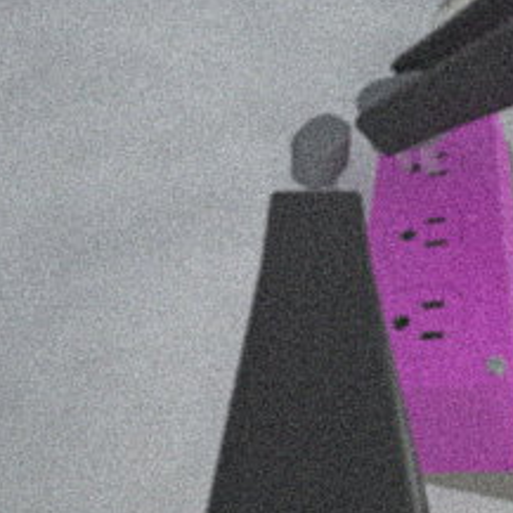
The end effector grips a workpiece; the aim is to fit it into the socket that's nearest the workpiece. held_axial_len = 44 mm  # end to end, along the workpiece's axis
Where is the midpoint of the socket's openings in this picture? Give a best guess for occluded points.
(426, 166)
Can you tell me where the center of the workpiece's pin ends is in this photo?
(420, 166)
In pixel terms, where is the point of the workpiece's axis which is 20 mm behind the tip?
(409, 131)
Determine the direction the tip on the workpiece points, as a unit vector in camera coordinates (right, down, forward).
[0.33, 0.80, 0.51]
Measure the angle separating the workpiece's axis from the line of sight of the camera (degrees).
51
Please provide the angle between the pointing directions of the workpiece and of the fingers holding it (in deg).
60
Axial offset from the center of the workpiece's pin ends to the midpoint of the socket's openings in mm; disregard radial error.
0.6 mm
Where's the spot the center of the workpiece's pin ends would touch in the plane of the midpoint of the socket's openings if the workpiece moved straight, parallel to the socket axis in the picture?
(420, 167)
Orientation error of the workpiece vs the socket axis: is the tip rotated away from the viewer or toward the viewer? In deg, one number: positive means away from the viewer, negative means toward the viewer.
2
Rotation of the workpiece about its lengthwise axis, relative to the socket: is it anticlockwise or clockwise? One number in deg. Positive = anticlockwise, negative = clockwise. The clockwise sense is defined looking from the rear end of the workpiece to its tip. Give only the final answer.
7
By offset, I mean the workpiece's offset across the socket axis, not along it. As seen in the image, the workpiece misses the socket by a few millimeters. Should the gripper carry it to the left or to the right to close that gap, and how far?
To the right, 2.5 mm
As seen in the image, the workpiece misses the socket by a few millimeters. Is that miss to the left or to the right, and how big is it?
To the left, 2.5 mm
